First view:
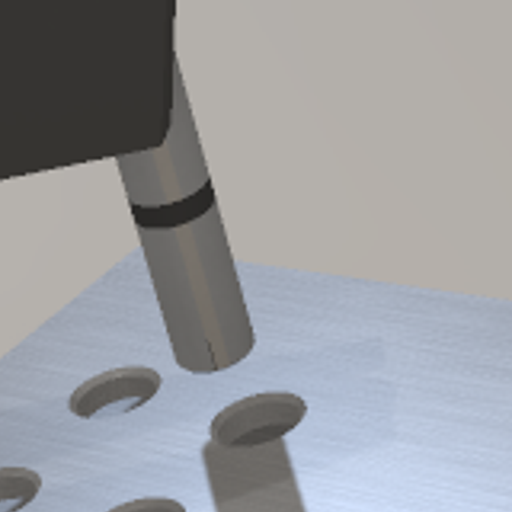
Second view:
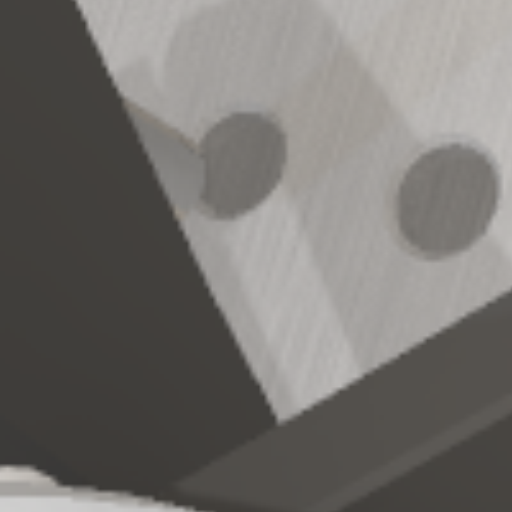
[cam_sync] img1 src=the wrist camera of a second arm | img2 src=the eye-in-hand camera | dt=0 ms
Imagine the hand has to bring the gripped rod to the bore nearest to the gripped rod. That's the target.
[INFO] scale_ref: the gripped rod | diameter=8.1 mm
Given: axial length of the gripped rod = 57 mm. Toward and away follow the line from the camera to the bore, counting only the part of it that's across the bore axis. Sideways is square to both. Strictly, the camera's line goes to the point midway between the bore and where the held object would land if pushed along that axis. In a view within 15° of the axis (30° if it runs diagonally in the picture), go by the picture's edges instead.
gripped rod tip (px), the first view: [216, 352]
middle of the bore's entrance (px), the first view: [257, 418]
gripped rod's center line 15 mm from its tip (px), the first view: [177, 219]
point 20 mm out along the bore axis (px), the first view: [206, 241]
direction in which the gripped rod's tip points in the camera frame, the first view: [0.27, 0.76, 0.59]
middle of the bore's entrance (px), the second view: [233, 160]
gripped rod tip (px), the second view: [162, 183]
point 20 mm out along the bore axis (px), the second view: [87, 76]
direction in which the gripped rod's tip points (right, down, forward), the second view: [0.58, 0.36, 0.73]
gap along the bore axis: 6 mm
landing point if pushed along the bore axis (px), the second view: [207, 207]
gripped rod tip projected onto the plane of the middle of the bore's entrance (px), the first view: [232, 407]
